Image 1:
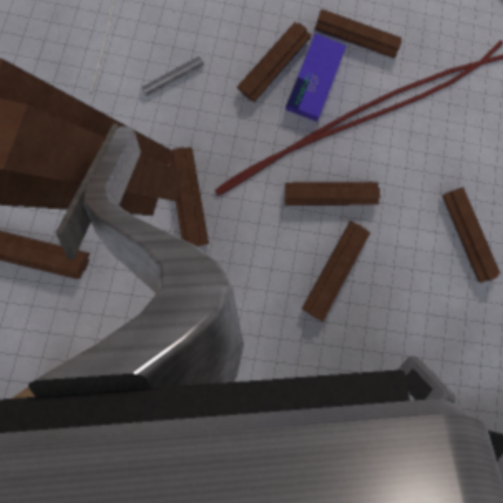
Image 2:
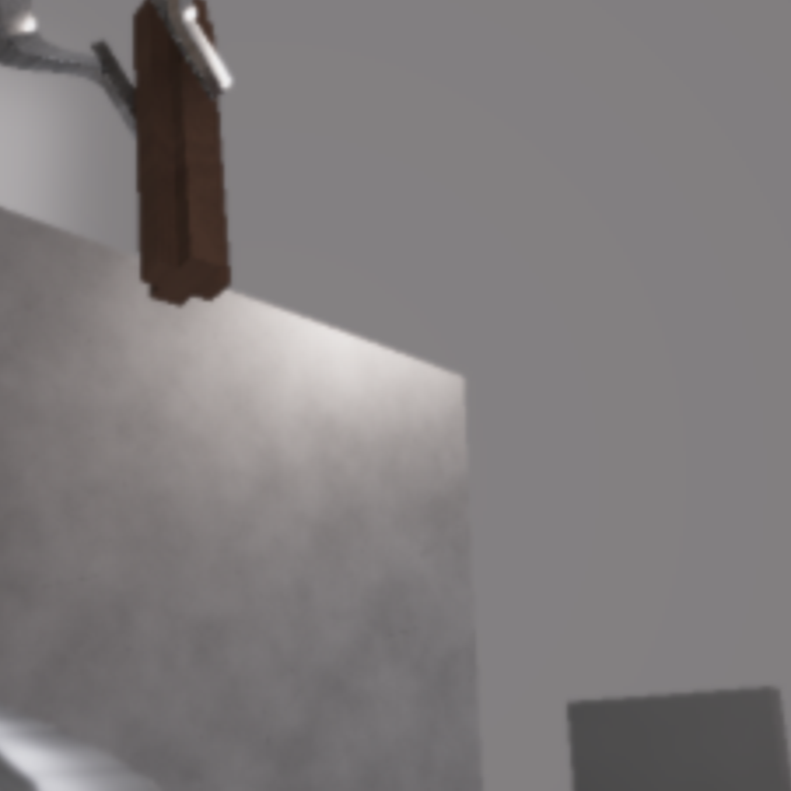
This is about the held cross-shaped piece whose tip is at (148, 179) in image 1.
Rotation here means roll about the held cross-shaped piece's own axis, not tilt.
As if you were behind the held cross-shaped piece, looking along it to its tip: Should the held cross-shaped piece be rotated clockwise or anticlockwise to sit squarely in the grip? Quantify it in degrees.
15 deg anticlockwise
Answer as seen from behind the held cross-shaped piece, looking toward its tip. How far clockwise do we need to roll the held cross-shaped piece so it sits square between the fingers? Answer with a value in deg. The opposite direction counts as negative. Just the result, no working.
-15
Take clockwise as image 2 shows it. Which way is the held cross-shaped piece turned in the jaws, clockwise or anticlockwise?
Anticlockwise
